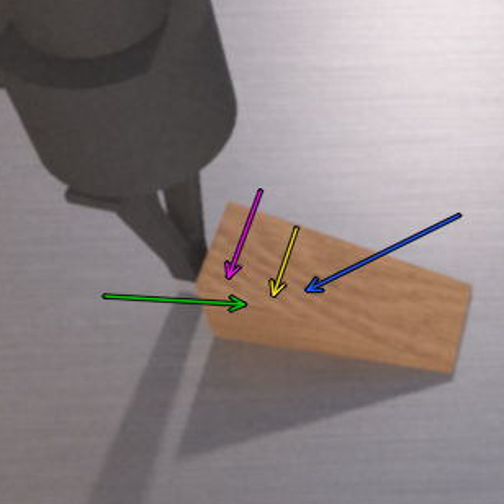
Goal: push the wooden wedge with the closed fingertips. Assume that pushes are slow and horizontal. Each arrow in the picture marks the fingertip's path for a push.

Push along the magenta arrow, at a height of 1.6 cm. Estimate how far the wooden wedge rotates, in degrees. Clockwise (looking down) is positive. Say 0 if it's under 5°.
-29
